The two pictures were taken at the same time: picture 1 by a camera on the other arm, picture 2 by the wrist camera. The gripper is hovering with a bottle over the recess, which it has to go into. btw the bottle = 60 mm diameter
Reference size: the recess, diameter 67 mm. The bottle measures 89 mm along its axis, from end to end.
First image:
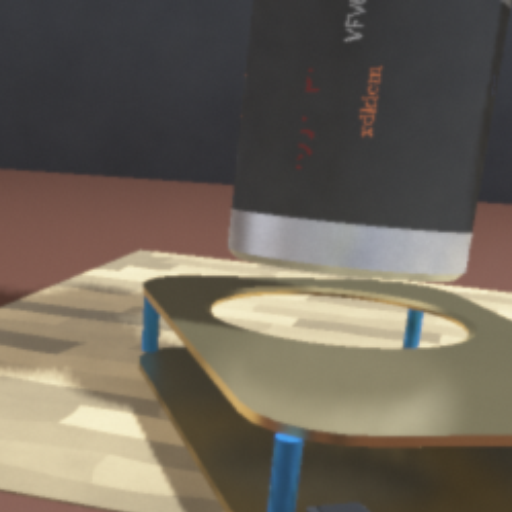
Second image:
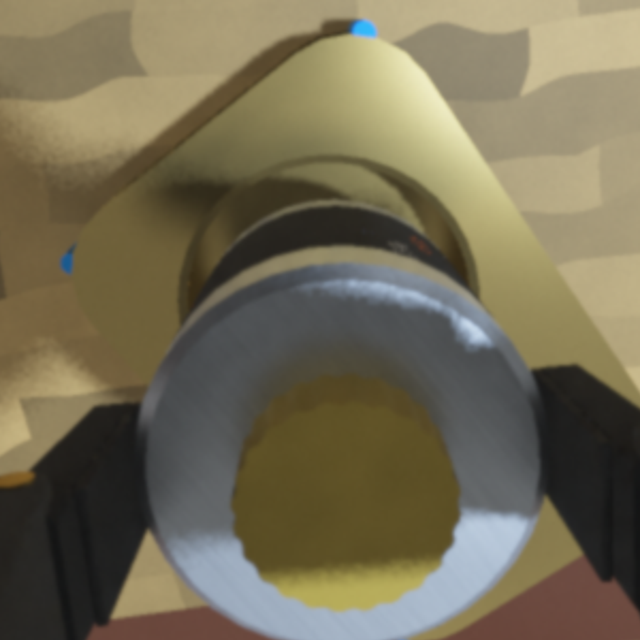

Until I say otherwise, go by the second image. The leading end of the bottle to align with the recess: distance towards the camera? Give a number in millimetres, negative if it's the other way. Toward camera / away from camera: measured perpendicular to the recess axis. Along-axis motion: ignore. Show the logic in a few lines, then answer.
The second image: leading end at (333, 334), recess at (329, 307)
The first image: leading end at (343, 266), recess at (338, 313)
Let g be the gap along the axis, d the offset away from the second image's camera, and s the offset to the right in the second image
s ≈ 0.2 mm
In the second image it looks 6.1 mm out along the axis: 0.31 g + 0.95 d = 6.1
In the first image it looks 11.9 mm out along the axis: 0.98 g - 0.2 d - 0.04 s = 11.9
Solving: g = 12.6 mm, d = 2.3 mm
=> 2.3
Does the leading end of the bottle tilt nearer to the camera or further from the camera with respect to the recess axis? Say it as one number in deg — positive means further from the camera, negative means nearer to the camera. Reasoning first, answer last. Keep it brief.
If it were straight, the bottle would be seen about 20° from end-on
It's seen about 15° from end-on
Its back end leans 20 - 15 = 5° nearer to the camera, so its leading end points further from the camera
=> 5
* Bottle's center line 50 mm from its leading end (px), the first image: (372, 55)
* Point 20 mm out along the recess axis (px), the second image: (332, 336)
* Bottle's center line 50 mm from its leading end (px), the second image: (338, 409)
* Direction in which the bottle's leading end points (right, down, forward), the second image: [-0.03, -0.29, 0.96]
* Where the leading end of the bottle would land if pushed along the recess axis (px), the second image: (331, 316)
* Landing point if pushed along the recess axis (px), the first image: (337, 315)
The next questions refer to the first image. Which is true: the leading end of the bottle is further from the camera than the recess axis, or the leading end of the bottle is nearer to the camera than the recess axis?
Nearer
